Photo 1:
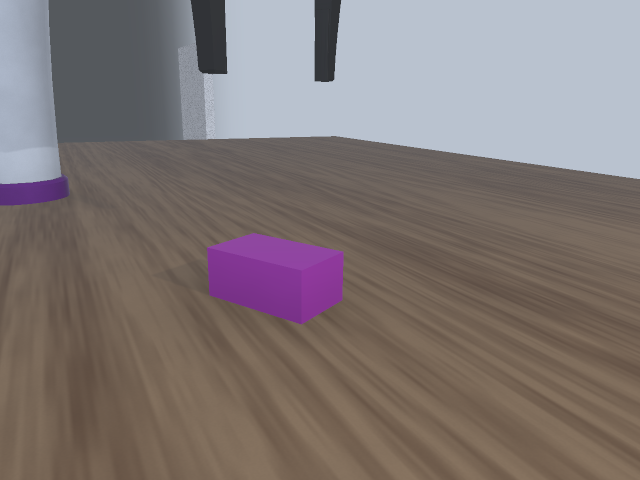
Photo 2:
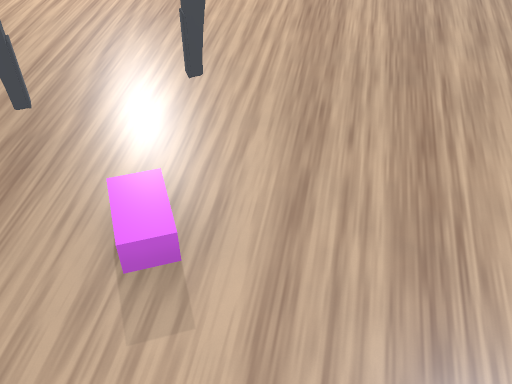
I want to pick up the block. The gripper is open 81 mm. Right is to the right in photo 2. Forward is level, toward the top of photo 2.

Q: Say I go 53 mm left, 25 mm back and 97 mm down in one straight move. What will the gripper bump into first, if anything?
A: The block
